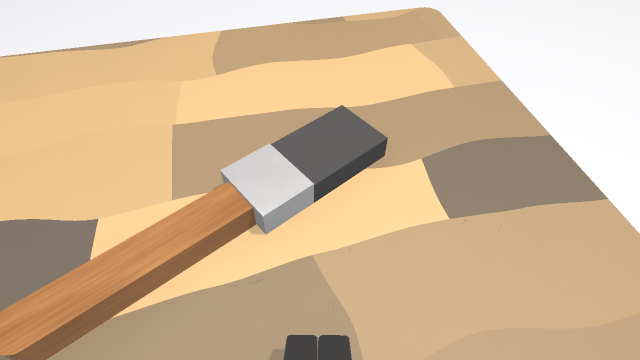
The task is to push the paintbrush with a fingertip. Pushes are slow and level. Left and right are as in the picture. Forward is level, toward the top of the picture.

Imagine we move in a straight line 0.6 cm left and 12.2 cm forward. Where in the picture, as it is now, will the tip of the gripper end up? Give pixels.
[306, 106]

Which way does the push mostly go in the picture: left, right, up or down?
up

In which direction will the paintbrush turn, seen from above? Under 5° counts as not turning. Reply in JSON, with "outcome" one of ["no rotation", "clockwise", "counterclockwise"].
{"outcome": "counterclockwise"}

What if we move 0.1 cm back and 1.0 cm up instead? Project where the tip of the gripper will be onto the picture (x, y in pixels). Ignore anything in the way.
[317, 342]

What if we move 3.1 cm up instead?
[318, 310]
